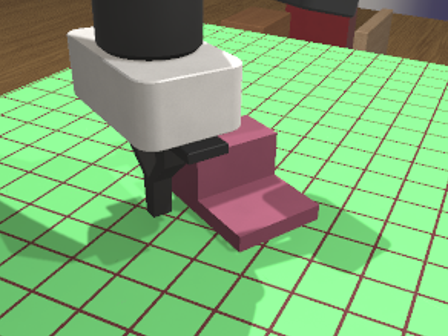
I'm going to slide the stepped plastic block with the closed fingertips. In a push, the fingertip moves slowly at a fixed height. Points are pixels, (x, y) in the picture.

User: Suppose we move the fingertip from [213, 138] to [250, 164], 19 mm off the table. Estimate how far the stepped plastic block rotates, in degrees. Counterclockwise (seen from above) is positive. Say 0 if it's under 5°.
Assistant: -21
